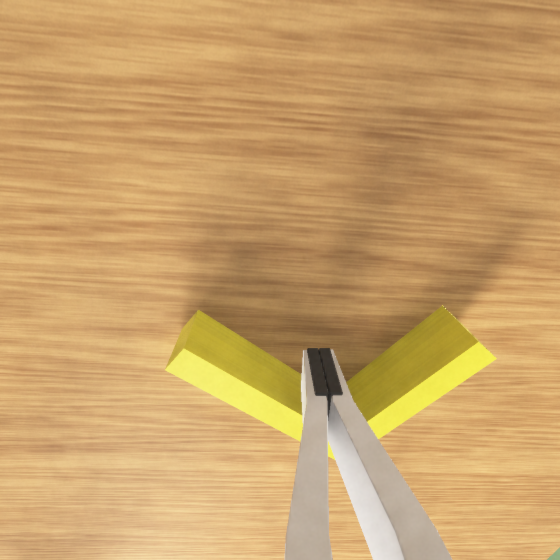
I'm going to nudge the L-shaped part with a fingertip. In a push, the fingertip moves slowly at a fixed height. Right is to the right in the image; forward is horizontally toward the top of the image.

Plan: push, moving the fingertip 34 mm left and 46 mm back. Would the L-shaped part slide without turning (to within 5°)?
No.

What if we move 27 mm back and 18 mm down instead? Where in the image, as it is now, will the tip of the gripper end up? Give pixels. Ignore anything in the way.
[309, 380]

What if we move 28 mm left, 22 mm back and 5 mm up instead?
[261, 409]
